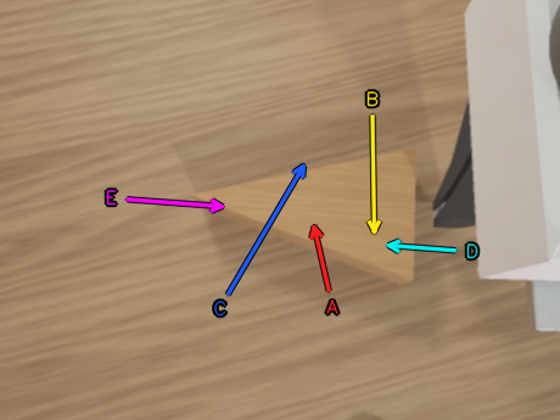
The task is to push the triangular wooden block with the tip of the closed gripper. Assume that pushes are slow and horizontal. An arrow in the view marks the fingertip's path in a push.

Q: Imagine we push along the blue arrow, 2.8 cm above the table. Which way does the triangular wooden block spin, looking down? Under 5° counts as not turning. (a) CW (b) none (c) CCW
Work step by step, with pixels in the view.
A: The push goes from [228, 293] to [303, 166].
In the view, it goes mostly up.
The center of mass is at [337, 212]. Projected to the push's height, it's at [338, 207].
The push's line passes left of the center of mass.
Pushing up, left of the center of mass, turns it clockwise.
Answer: a
